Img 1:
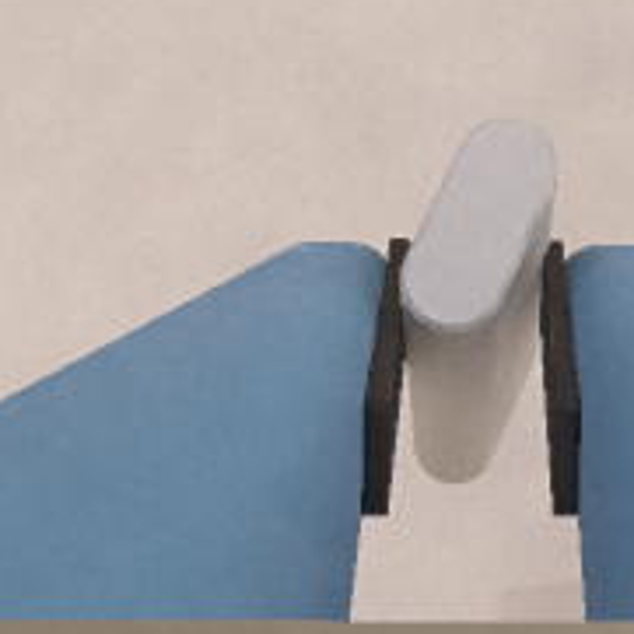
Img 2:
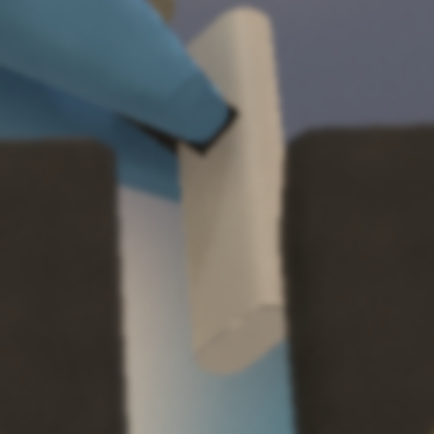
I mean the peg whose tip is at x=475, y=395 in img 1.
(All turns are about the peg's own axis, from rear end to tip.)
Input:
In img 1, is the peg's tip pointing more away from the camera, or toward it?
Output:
Away

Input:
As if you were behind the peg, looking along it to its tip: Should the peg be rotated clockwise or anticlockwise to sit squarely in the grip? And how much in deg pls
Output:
Anticlockwise, 24°

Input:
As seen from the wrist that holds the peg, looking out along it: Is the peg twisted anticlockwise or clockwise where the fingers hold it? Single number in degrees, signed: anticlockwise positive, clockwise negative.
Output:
-24

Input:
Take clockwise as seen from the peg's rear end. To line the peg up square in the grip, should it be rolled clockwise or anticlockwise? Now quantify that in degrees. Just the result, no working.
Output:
Anticlockwise, 24°

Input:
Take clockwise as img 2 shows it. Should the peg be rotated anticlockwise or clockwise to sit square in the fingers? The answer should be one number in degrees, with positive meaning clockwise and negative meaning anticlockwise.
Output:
24
